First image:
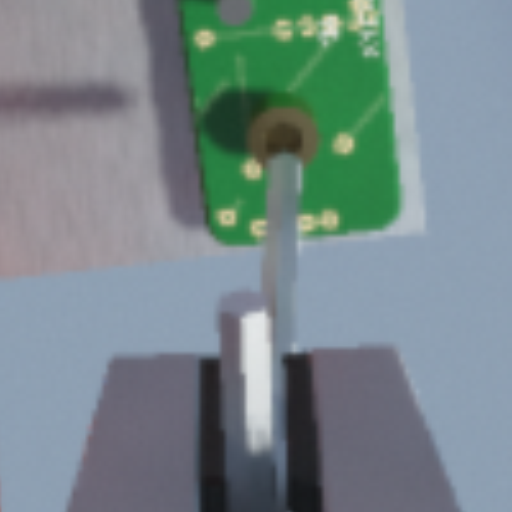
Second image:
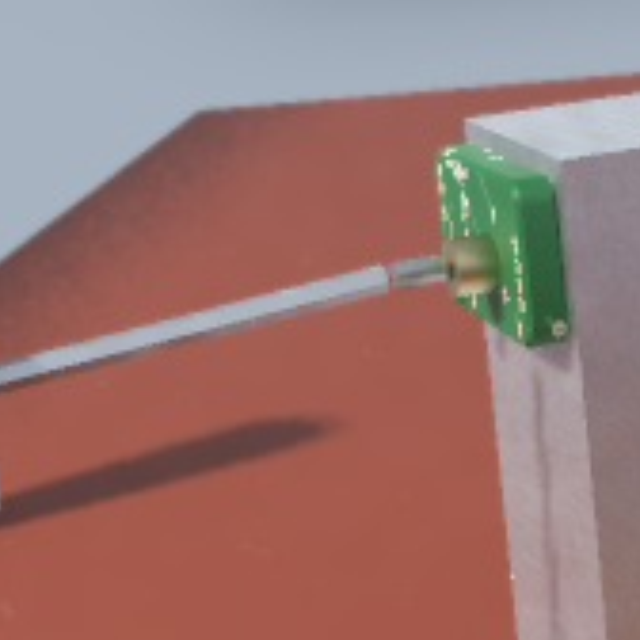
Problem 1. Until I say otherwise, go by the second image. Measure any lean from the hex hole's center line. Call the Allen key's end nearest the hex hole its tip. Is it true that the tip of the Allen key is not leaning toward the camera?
Yes
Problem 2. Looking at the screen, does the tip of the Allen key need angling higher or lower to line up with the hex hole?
Lower
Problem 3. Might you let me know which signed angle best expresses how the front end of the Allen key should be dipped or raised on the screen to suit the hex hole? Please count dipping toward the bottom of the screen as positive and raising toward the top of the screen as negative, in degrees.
+5°
